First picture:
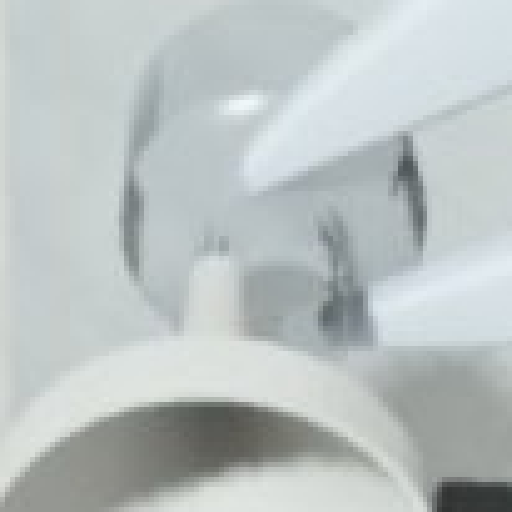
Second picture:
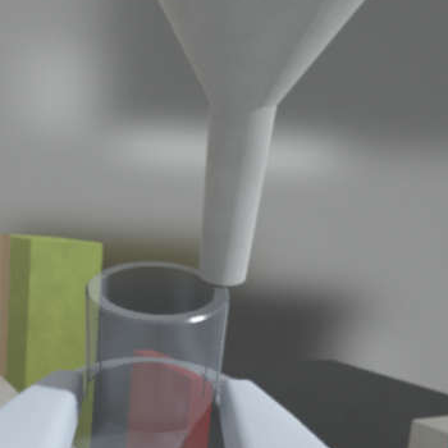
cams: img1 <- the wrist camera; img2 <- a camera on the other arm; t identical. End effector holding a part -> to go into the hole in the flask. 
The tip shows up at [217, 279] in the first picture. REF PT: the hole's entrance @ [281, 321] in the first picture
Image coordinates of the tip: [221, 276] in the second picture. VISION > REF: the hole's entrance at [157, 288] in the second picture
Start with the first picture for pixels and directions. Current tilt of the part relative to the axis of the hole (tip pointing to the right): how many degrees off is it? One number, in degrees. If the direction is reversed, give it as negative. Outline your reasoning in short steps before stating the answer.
Tip at [217, 279]
50 mm back along its center line: [210, 497]
If it were straight, that would be at [223, 496]
The difference has a component of 12.9 px to the left
At about 8.8 px/mm, that's 12.9 / 8.8 = 1.5 mm
Its rear end leans asin(1.5 / 50) = 2° that way, so its tip points to the right
So: 2
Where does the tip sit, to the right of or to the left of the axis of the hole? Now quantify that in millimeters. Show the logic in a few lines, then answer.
Tip at [217, 279], hole at [281, 321]
Gap along the axis ≈ 0.6 mm
Pushed straight in, it lands at [217, 277]
Its miss has a component of 61.5 px to the left
Scale that way ≈ 7.14 px/mm
Offset = 61.5 / 7.14 = 8.6 mm
So: Left, 8.6 mm
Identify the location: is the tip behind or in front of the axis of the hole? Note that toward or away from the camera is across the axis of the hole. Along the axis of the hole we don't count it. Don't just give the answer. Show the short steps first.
The first picture: tip at [217, 279], hole at [281, 321]
The second picture: tip at [221, 276], hole at [157, 288]
Let g be the gap along the axis, d the offset away from the first picture's camera, and s the offset to the right in the first picture
s ≈ -8.6 mm
In the first picture it looks -6.5 mm out along the axis: 0.51 g + 0.86 d + 0.03 s = -6.5
In the second picture it looks 2.6 mm out along the axis: 0.91 g + 0.17 d - 0.39 s = 2.6
Solving: g = 0.6 mm, d = -7.6 mm
So: In front
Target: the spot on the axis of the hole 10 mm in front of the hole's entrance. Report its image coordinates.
[285, 359]
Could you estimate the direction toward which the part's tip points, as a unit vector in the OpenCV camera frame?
[0.01, -0.63, 0.78]
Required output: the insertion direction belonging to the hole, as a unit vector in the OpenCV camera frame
[-0.02, -0.63, 0.78]
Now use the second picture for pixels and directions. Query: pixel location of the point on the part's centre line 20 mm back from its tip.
[237, 150]
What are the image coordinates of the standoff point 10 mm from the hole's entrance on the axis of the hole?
[160, 227]
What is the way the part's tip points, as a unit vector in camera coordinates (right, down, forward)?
[-0.06, 0.88, 0.48]
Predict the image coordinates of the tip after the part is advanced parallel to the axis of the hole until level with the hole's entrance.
[221, 279]
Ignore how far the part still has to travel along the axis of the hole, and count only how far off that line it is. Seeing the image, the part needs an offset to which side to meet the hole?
The left
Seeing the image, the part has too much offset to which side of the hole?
The right
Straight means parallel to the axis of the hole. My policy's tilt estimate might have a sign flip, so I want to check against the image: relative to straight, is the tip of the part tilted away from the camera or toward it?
The tip is tilted toward the camera.
